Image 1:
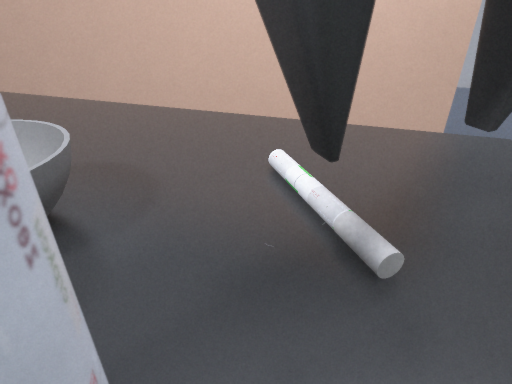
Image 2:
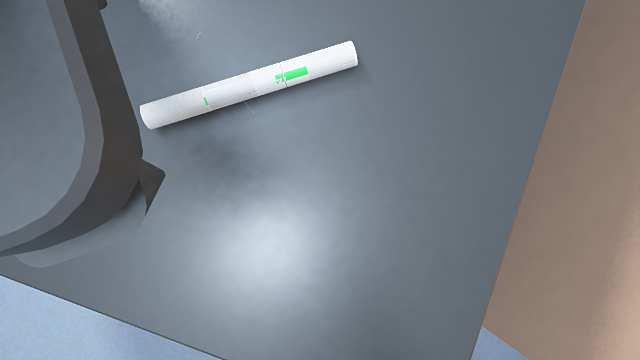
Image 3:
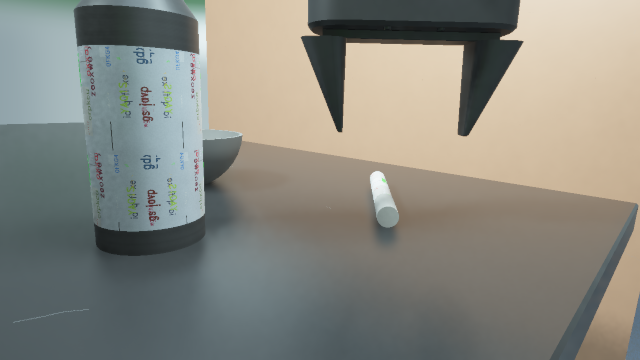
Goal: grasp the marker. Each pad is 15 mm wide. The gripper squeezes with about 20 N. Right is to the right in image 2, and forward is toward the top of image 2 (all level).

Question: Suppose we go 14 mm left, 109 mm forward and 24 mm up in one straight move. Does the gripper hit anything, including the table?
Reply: No.
